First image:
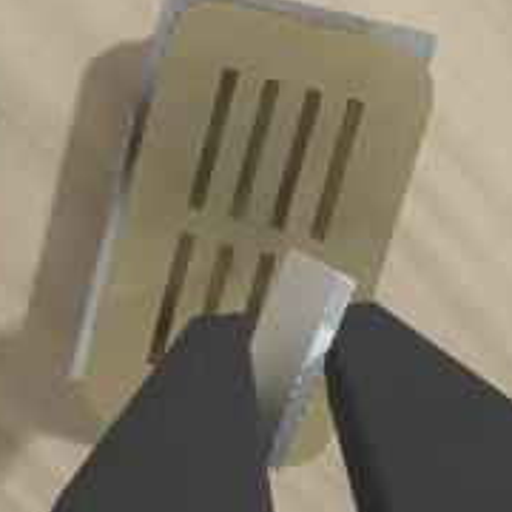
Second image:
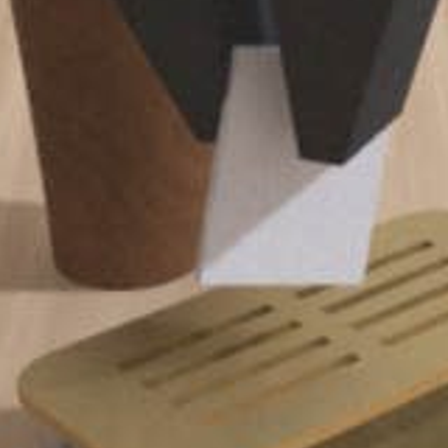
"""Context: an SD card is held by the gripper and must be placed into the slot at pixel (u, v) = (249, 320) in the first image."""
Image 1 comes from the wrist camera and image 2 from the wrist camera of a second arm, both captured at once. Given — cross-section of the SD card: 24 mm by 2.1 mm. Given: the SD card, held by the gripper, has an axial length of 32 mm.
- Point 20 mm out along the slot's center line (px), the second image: [239, 233]
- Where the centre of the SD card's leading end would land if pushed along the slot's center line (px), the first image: [260, 293]
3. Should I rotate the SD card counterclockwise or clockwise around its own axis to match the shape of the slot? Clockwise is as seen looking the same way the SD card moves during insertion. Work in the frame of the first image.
Counterclockwise
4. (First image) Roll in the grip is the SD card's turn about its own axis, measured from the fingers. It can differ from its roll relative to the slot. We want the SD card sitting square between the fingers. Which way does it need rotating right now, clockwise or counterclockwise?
It needs rotating counterclockwise, by 29.6°.
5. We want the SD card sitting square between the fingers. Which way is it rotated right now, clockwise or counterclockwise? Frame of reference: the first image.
Right now it's rotated clockwise, by 29.6°.
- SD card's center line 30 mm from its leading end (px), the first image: [306, 368]
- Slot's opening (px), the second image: [252, 371]
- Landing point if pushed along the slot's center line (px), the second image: [286, 358]
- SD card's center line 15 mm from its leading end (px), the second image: [298, 174]
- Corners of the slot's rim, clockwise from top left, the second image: [167, 401], [321, 336], [332, 342], [177, 408]
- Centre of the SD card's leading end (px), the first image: [265, 323]
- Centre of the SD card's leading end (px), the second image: [279, 282]
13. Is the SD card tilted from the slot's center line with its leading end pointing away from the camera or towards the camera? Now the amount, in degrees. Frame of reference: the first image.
Away, 14.8°
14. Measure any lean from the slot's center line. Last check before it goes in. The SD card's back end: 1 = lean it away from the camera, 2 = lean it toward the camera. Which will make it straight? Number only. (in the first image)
1
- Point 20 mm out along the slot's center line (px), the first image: [259, 382]
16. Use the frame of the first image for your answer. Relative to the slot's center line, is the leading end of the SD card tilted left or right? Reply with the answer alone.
Left
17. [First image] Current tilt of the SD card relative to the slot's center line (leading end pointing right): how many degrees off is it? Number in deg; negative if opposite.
-7.1
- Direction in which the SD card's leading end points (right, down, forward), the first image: [-0.03, 0.12, 0.99]
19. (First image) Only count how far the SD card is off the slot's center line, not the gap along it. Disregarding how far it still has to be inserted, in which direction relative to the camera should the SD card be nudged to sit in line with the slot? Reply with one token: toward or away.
away
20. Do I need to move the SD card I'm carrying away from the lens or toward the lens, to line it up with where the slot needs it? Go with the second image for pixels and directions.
I need to move it toward the lens.
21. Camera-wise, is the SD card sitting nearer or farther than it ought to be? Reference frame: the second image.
farther
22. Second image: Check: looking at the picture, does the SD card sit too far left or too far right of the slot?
Too far right
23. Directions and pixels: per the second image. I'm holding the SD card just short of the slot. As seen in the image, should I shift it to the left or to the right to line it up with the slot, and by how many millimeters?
To the left, 4.6 mm
